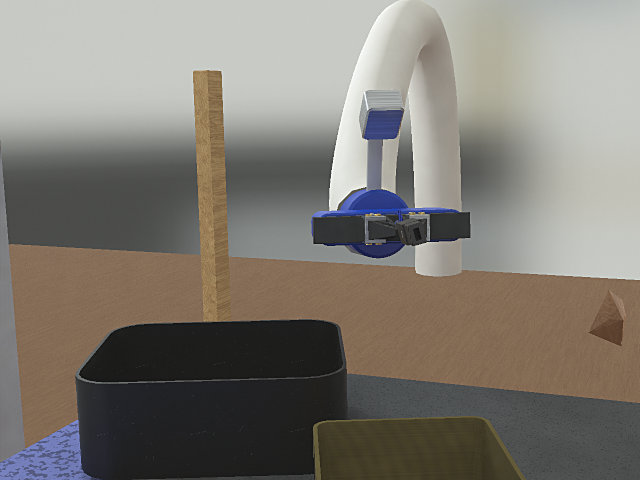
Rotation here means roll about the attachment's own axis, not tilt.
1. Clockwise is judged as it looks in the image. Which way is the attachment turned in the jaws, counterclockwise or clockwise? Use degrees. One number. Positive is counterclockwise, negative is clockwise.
+14

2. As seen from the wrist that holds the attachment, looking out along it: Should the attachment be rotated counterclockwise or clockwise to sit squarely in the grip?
Counterclockwise

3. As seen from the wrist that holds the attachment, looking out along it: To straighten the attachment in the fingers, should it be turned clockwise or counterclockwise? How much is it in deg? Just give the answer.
Counterclockwise, 14 deg
